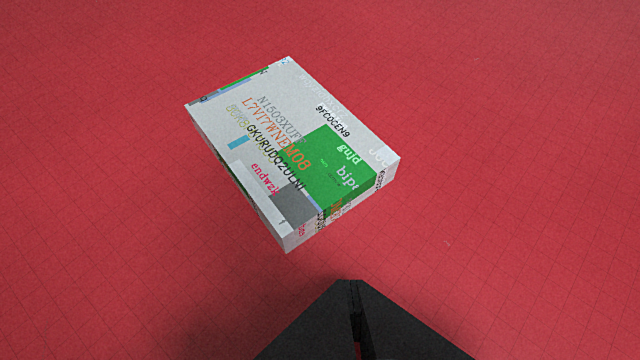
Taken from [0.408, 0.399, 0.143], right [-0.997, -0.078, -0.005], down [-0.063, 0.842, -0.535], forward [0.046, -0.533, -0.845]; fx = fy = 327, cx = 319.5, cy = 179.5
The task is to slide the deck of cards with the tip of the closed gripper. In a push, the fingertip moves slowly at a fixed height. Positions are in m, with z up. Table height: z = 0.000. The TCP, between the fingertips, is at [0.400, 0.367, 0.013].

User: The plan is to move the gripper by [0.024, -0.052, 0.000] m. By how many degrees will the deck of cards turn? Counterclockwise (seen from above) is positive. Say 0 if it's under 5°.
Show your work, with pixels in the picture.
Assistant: The push goes from [349, 291] to [302, 175].
In the picture, it goes mostly up.
The center of mass is at [287, 141].
The push's line passes through the center of mass.
Pushing up, through the center of mass, slides it with almost no turn.
Answer: 0

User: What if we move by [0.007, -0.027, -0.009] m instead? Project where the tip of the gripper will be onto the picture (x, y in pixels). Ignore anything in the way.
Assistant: [333, 233]
